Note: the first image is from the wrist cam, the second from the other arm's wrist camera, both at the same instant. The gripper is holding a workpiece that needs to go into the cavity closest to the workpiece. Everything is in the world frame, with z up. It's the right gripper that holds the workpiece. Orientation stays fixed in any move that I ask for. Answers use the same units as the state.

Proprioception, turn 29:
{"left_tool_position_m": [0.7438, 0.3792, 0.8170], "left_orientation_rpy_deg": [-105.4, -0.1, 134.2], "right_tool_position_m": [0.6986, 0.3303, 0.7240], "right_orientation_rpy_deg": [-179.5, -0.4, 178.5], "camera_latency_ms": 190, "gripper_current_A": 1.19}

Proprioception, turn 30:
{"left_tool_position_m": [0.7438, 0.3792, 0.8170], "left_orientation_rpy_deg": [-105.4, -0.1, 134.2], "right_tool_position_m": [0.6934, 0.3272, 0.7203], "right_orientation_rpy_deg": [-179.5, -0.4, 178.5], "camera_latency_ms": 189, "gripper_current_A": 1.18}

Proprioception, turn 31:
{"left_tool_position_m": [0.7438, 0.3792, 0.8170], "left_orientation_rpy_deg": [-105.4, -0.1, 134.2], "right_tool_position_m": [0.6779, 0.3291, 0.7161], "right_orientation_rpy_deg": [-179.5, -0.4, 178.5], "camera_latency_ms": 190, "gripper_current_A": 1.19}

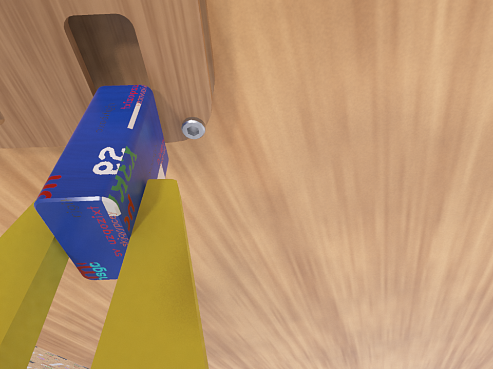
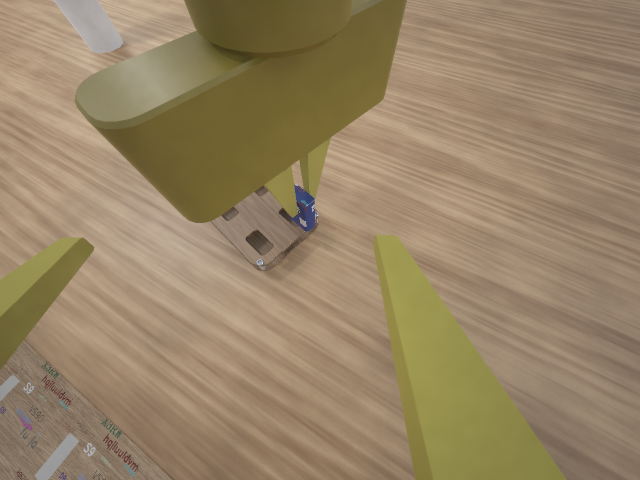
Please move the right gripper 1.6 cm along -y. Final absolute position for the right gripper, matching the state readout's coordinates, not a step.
[0.6779, 0.3131, 0.7161]

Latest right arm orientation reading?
[-179.5, -0.4, 178.5]

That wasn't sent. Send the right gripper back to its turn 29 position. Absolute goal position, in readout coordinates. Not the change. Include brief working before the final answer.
Now at [0.6779, 0.3291, 0.7161]
Move by [0.0207, 0.0012, 0.0079]
x: 0.6779 + 0.0207 = 0.6986
y: 0.3291 + 0.0012 = 0.3303
z: 0.7161 + 0.0079 = 0.7240
Answer: [0.6986, 0.3303, 0.7240]

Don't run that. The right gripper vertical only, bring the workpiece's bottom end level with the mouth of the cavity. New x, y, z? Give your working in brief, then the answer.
Now at [0.6779, 0.3291, 0.7161]
Move by [0.0000, 0.0000, -0.0031]
x: 0.6779 + 0.0000 = 0.6779
y: 0.3291 + 0.0000 = 0.3291
z: 0.7161 - 0.0031 = 0.7130
Answer: [0.6779, 0.3291, 0.7130]
